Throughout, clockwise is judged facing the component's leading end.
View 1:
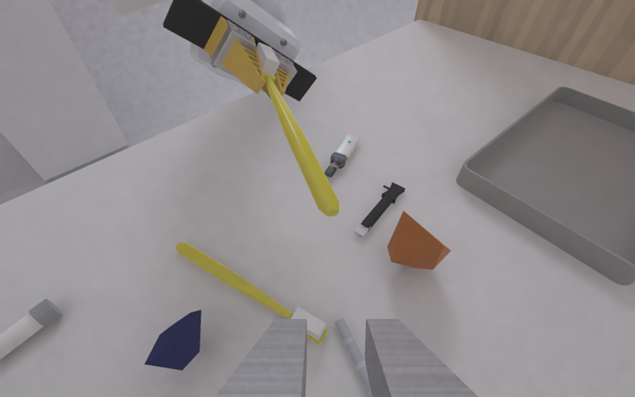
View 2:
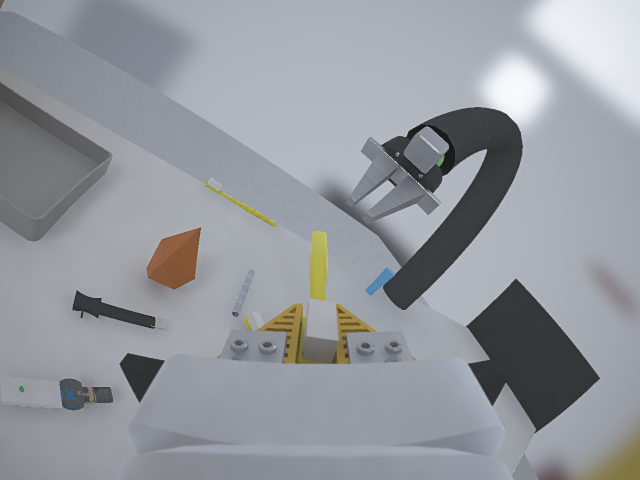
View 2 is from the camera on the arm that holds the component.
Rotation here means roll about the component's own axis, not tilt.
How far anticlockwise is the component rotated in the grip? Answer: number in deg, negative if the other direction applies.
10
